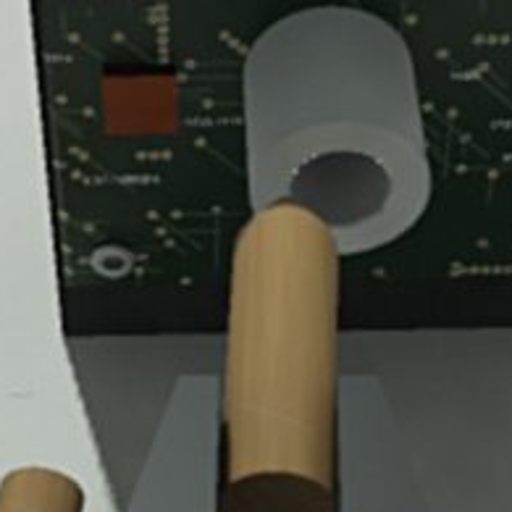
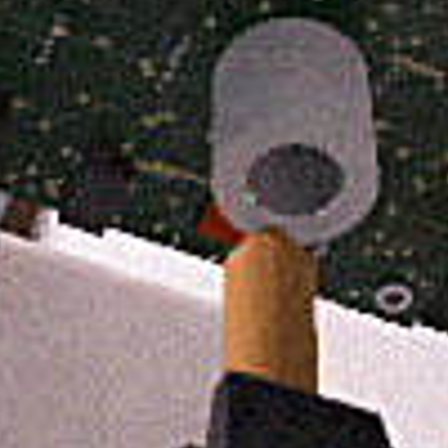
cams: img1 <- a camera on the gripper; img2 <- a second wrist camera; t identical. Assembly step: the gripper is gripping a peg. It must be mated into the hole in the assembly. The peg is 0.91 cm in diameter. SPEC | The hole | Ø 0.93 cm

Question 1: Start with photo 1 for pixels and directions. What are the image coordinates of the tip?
(287, 205)
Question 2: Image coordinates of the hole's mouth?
(340, 190)
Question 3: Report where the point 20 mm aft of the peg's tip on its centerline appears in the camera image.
(281, 373)
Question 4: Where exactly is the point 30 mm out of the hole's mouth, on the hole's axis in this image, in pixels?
(367, 449)
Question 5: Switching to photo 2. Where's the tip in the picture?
(270, 231)
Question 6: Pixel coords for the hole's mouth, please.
(295, 183)
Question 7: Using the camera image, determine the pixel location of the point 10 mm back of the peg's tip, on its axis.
(269, 305)
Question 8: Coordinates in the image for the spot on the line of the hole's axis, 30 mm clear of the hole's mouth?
(306, 407)
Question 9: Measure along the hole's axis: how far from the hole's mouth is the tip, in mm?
2.3 mm
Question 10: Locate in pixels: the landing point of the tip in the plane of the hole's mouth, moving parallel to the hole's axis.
(269, 216)
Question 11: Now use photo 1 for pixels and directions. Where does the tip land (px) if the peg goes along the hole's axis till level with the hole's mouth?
(286, 187)
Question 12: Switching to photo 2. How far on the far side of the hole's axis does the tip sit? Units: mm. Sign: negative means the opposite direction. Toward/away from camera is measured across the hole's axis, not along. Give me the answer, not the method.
4.2
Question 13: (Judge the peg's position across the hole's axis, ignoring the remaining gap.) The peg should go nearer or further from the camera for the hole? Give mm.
Nearer, 4.2 mm.
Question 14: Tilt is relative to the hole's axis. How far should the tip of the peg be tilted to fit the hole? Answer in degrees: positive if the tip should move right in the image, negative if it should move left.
-2°
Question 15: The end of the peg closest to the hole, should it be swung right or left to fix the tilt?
It should be swung left.
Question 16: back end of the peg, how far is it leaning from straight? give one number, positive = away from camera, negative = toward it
+4°
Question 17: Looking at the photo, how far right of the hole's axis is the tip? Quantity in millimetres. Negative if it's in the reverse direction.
-2.7
